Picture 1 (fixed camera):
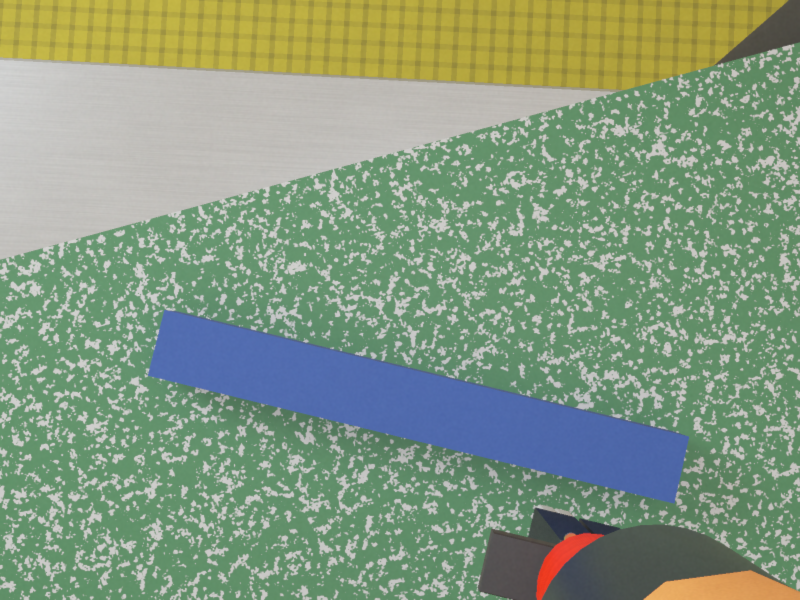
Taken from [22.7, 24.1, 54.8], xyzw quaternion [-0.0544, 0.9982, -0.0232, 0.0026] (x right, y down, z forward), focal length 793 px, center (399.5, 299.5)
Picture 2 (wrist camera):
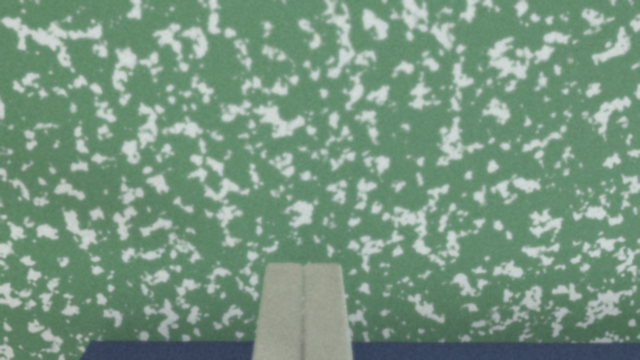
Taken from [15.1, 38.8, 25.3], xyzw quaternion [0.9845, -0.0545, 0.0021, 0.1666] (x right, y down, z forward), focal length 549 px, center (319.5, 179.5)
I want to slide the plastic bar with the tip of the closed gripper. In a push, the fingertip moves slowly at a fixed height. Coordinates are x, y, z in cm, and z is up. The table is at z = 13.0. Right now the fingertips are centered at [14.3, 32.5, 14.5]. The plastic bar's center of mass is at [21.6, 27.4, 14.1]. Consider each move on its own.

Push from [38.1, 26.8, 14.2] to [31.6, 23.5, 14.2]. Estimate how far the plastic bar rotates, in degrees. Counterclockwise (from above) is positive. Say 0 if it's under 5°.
-9

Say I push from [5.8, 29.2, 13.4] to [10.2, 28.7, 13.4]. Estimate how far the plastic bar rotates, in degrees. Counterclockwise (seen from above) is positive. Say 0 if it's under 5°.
0

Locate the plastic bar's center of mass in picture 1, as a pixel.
[417, 404]

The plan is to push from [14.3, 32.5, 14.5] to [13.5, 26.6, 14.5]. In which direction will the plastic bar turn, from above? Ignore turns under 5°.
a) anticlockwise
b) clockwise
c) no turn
a

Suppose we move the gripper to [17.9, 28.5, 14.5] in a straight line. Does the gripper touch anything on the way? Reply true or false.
true

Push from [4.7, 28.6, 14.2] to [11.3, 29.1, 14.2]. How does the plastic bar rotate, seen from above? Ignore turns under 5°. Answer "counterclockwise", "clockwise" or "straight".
straight

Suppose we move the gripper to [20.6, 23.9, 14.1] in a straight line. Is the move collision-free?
No.

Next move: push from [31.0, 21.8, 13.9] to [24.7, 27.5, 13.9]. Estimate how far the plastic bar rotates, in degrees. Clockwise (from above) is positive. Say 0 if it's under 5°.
-12

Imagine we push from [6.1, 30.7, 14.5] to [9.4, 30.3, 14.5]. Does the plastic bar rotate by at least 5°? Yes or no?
No

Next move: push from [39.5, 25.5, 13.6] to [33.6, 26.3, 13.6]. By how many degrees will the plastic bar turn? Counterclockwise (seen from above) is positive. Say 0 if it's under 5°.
0
